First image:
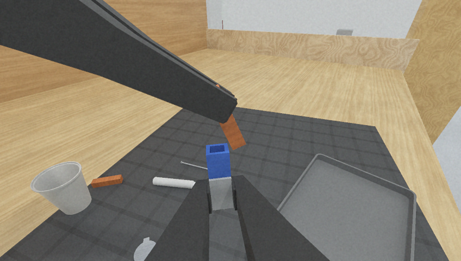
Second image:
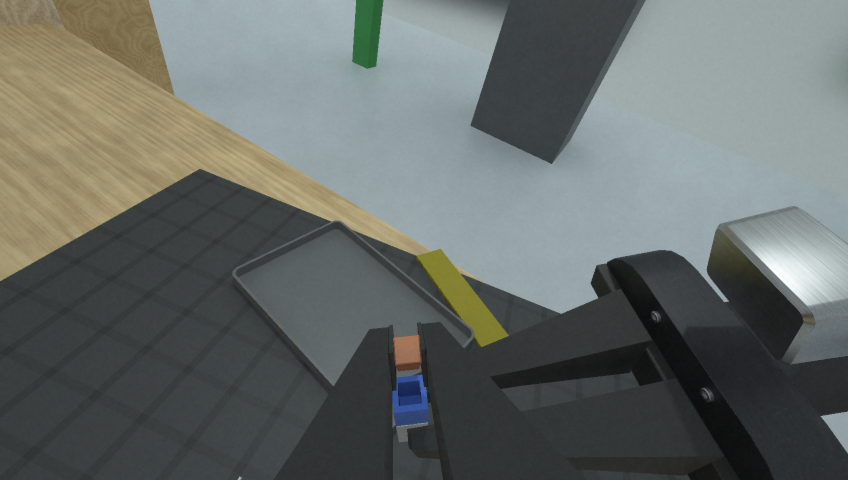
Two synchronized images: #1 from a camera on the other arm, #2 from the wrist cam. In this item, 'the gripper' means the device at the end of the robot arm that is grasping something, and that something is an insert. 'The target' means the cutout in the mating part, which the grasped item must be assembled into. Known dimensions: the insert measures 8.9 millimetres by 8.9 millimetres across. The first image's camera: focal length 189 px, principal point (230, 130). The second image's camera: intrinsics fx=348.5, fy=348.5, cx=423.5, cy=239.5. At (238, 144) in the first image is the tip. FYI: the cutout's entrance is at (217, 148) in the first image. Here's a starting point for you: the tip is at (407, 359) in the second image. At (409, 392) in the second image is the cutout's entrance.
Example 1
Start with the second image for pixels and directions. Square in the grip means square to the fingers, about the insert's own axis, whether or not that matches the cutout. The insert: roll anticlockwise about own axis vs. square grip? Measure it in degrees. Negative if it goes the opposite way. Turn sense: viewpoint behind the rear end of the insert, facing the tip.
+0.2
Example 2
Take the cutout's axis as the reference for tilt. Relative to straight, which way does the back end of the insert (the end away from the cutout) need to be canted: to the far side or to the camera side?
Far side
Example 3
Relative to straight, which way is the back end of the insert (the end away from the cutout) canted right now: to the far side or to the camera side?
Camera side
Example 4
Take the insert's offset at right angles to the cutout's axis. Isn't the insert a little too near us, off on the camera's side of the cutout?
No
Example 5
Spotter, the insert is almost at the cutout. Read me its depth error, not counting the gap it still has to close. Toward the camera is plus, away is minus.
-13.6 mm
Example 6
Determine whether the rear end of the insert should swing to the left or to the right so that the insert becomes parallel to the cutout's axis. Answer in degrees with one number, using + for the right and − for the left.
-0.2
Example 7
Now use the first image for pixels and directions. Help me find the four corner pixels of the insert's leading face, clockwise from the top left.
(231, 144), (243, 138), (246, 144), (233, 150)
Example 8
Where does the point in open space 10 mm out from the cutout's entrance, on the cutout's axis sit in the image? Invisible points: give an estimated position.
(215, 134)
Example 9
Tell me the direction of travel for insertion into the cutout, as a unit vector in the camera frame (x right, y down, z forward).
[0.06, 0.93, 0.36]
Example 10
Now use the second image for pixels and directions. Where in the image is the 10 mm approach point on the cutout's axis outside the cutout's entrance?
(408, 383)
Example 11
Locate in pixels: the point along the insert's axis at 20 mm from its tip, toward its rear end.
(407, 355)
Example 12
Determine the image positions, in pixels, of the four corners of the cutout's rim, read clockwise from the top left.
(397, 382), (419, 380), (421, 403), (398, 406)
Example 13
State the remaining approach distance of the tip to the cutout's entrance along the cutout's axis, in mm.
1.6 mm
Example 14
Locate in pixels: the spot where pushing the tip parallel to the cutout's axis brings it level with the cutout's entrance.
(407, 361)
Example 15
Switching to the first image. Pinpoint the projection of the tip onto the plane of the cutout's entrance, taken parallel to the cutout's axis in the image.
(238, 146)
